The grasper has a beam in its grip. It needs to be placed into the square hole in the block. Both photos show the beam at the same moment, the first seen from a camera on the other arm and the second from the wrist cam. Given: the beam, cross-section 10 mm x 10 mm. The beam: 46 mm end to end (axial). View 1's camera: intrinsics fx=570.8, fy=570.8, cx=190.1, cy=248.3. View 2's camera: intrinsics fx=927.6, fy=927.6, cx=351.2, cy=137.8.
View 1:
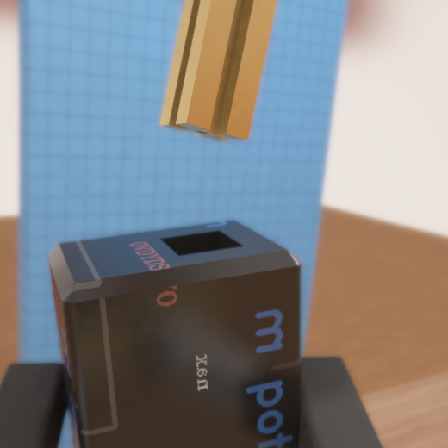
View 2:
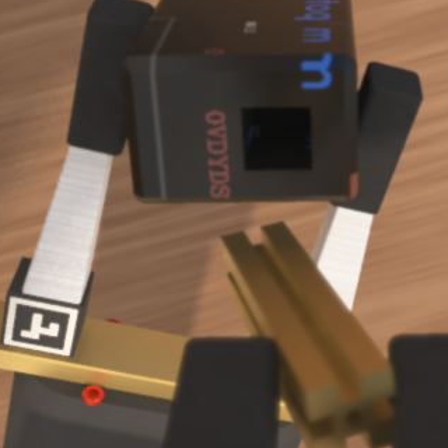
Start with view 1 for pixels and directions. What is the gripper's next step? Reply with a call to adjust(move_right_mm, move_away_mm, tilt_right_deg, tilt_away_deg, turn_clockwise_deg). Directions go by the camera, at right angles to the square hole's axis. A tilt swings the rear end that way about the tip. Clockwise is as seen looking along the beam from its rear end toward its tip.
adjust(-1.2, 11.4, -14, -13, 6)

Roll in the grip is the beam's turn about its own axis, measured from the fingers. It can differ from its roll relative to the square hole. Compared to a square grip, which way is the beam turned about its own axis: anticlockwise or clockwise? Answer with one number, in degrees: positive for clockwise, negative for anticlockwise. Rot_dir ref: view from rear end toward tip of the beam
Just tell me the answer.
-6.8

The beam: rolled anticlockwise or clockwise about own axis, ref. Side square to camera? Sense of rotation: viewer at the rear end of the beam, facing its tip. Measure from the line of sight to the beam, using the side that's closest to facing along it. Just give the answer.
Anticlockwise
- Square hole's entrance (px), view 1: [200, 242]
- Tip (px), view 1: [202, 132]
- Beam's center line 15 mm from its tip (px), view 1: [223, 30]
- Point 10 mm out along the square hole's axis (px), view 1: [197, 186]
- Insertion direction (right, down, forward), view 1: [0.05, 0.95, 0.29]
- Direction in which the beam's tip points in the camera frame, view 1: [-0.20, 0.98, 0.08]
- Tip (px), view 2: [256, 257]
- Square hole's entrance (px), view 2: [277, 139]
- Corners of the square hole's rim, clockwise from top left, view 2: [240, 107], [310, 106], [312, 169], [244, 170]
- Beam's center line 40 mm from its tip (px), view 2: [337, 390]
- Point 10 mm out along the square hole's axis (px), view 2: [274, 164]
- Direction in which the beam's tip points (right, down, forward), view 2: [-0.33, -0.27, 0.91]
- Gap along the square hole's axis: 20.3 mm
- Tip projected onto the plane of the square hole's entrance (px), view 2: [264, 197]
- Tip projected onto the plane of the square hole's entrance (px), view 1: [208, 262]

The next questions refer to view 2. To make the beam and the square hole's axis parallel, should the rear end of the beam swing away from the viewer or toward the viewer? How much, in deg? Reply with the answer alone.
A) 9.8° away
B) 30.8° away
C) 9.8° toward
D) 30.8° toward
A
